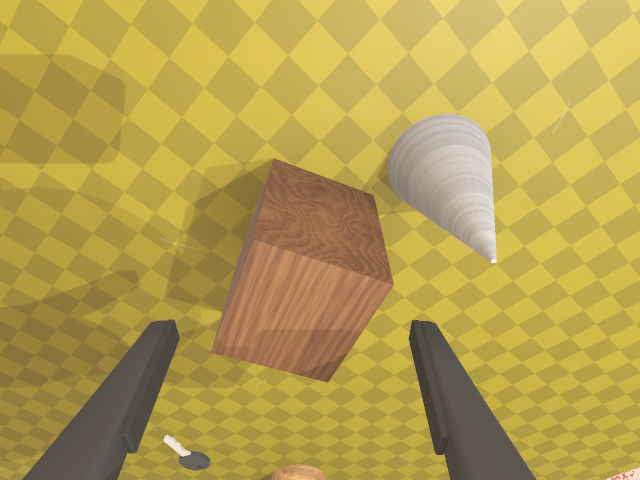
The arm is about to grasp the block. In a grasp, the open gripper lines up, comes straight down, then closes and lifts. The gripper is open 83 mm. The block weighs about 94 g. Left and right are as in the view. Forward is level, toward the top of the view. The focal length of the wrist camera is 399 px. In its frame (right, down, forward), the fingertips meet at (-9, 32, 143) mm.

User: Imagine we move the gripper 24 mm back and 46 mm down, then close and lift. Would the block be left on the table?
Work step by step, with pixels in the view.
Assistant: Open fingertips: (216, 291) and (387, 292)
Their height above the table: 13 mm
Way in: clear.
The fingers overlap it by 48 mm from their tips.
They meet a corner or a slope.
That's too steep for friction to hold.
Answer: Yes.
